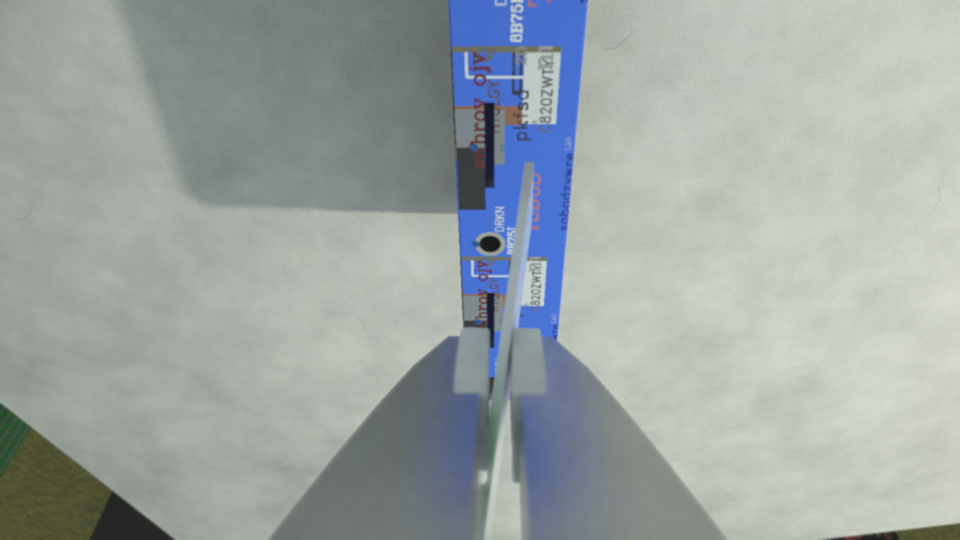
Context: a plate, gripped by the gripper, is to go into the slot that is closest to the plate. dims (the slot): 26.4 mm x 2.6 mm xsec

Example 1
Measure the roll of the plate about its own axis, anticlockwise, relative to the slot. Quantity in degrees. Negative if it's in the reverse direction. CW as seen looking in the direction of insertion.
0
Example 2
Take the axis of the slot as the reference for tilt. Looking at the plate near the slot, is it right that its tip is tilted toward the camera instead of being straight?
Yes
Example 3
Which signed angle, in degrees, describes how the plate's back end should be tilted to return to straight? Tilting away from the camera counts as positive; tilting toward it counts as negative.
-24°
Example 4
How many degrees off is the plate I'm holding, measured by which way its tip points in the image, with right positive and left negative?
8°
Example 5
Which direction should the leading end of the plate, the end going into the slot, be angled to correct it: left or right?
left
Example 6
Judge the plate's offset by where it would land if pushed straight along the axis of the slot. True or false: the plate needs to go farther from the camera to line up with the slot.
True
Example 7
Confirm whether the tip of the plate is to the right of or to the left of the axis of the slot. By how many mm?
right, 10 mm
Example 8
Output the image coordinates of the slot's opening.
(489, 147)
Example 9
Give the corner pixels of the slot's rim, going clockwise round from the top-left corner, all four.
(484, 102), (494, 102), (494, 187), (485, 187)
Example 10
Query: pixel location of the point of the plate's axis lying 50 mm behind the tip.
(500, 401)
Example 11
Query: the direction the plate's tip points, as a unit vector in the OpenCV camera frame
[0.14, -0.90, 0.41]
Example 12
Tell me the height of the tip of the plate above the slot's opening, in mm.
27 mm
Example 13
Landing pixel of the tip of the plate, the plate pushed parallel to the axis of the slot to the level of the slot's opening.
(526, 132)
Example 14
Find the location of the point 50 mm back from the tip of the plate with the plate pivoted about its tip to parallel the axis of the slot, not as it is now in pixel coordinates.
(535, 354)
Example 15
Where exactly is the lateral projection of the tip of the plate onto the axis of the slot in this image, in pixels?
(487, 207)
